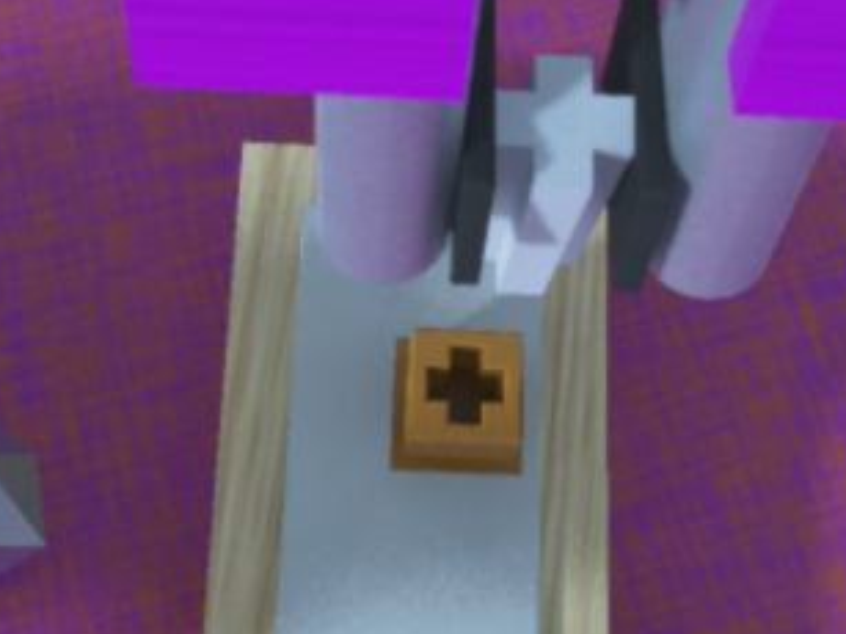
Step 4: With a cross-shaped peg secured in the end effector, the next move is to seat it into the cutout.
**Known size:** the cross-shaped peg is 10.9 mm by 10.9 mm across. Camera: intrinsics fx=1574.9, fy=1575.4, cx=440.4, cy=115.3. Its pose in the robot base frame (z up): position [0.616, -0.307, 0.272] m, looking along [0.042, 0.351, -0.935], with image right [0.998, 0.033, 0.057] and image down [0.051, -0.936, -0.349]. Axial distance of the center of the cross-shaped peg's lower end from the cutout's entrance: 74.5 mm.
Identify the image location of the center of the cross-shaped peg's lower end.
(520, 239)

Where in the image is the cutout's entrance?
(466, 384)

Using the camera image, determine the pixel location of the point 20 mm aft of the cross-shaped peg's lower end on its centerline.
(543, 175)

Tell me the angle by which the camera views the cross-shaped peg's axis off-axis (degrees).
17

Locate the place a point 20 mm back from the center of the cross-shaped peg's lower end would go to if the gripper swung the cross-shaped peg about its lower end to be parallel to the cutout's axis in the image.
(544, 175)

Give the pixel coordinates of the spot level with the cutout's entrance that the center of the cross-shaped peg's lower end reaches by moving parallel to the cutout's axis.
(465, 384)

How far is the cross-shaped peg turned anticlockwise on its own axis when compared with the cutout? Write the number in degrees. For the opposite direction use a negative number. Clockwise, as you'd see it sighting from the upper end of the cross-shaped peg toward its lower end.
0

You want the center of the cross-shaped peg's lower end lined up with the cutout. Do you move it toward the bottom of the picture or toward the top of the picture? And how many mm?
0 mm

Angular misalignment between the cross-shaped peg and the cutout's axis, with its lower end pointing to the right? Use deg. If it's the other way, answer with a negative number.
0

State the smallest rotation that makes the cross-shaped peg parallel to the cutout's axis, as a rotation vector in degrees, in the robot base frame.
[0, 0, 0]
